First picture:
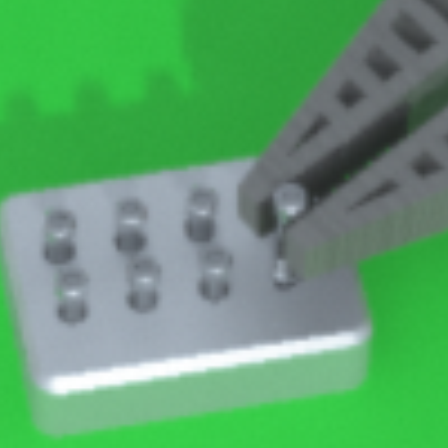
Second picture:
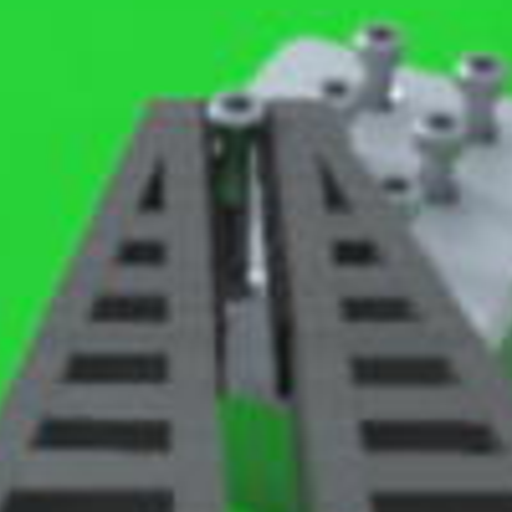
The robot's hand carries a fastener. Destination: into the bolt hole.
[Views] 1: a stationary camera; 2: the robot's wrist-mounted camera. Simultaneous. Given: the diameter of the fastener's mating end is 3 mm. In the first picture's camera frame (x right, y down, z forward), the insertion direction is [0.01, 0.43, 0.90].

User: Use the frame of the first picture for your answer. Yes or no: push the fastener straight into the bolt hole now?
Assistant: Yes. It's lined up and straight, so push it straight in.

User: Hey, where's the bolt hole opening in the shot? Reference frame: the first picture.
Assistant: (285, 276)

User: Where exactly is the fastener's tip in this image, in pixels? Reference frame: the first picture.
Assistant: (285, 275)

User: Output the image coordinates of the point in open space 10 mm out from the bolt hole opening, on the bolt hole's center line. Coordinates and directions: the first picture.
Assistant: (287, 233)

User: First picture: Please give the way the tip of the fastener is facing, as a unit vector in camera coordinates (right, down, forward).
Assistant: [0.01, 0.44, 0.90]

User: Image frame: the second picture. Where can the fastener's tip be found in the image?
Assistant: (233, 280)

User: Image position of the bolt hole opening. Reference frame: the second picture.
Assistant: (233, 281)

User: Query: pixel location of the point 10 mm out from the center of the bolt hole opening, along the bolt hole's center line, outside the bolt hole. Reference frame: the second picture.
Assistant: (235, 187)

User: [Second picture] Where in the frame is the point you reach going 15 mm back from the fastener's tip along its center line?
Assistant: (236, 137)

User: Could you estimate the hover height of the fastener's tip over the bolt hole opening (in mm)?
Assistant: 0.2 mm

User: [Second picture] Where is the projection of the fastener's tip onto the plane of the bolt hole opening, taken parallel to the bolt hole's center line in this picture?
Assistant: (233, 281)

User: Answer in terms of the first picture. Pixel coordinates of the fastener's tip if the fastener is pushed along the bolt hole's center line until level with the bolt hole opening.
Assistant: (285, 276)
